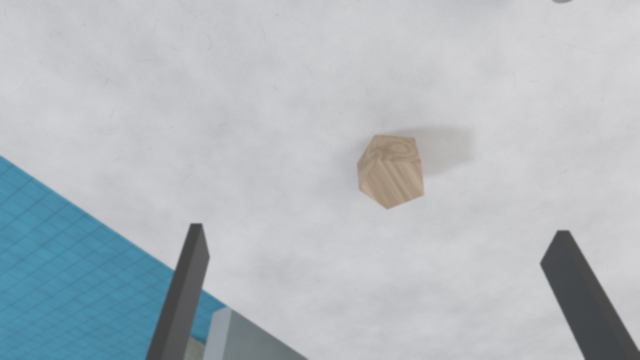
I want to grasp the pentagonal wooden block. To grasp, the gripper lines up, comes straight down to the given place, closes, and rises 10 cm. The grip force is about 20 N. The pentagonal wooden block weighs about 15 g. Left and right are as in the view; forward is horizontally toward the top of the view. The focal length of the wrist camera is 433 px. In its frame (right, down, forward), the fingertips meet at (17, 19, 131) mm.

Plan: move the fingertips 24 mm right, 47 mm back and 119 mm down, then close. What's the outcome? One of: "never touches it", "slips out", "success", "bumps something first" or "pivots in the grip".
success
